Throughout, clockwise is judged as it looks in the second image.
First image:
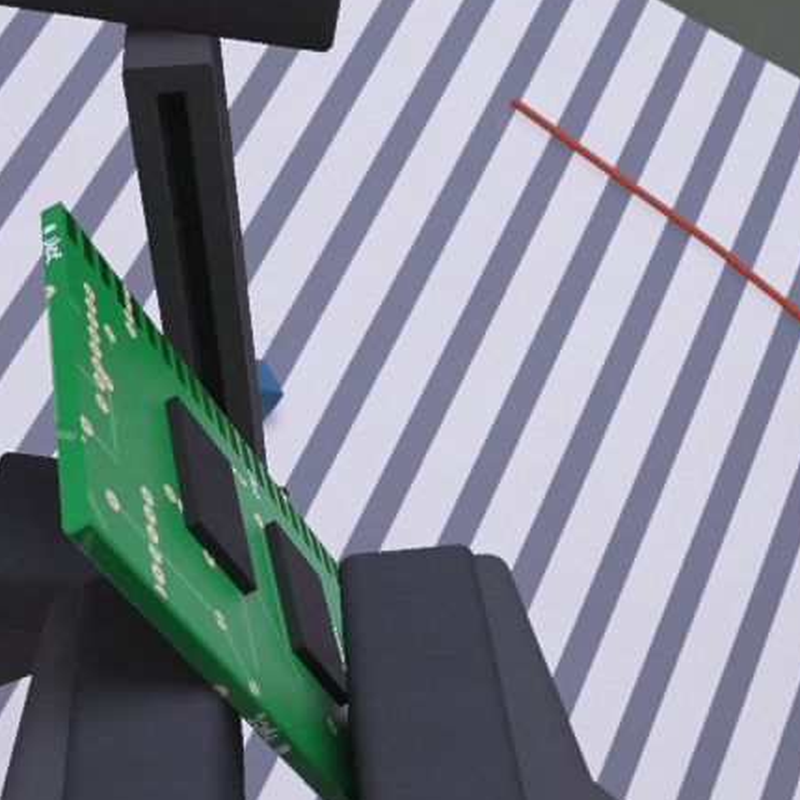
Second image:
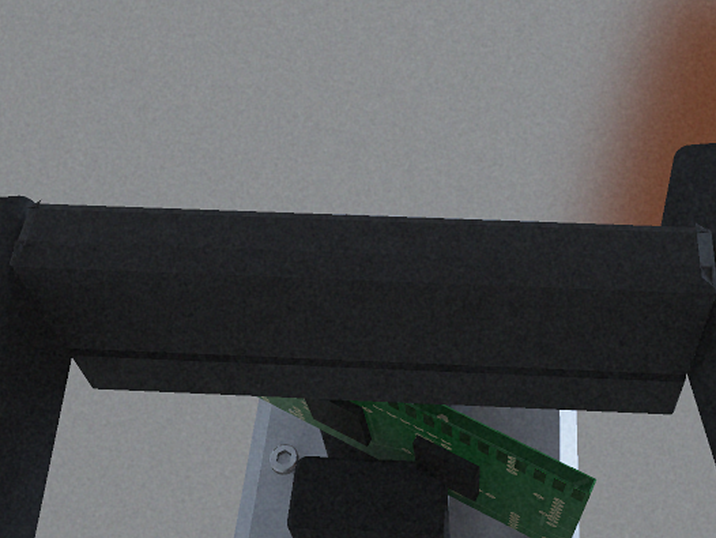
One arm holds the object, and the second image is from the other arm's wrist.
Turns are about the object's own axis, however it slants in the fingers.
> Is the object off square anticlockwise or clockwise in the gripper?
Clockwise
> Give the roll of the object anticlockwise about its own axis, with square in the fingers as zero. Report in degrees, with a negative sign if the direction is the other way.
-23
